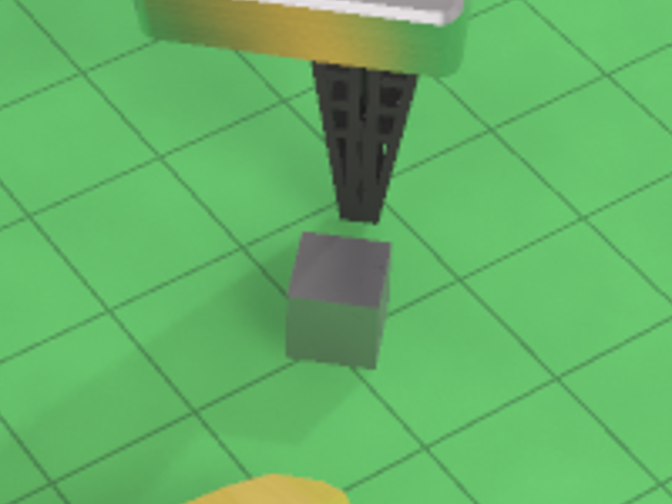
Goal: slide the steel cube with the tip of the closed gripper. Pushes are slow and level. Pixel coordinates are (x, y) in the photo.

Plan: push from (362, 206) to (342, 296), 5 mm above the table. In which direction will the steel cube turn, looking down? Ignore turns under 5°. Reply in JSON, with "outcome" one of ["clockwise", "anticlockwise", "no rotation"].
{"outcome": "no rotation"}
